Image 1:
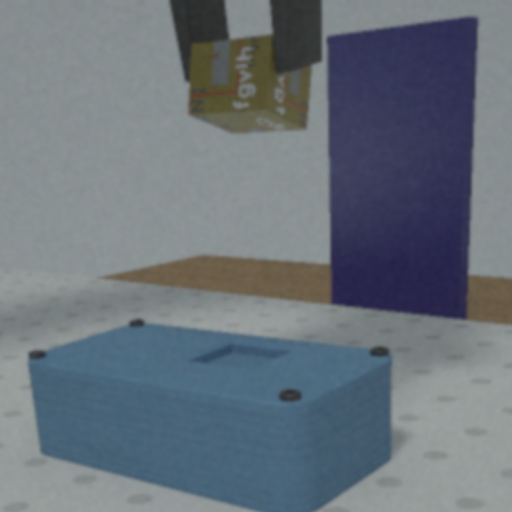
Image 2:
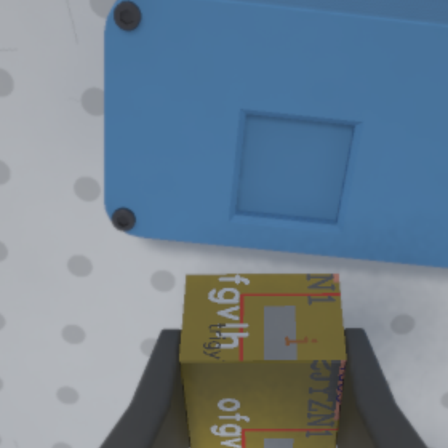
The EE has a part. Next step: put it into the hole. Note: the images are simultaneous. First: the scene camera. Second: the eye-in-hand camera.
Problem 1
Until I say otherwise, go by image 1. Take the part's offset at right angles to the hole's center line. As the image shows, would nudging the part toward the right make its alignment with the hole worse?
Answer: Yes
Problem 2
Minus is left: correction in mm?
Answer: -6.5 mm
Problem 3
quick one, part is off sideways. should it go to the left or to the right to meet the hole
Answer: to the left
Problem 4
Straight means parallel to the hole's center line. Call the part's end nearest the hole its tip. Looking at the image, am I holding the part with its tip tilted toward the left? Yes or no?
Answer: Yes
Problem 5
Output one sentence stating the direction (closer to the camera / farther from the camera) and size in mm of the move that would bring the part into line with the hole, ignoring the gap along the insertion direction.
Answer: Move it 4.9 mm farther from the camera.
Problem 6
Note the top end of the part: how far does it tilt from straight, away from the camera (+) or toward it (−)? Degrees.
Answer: 13°
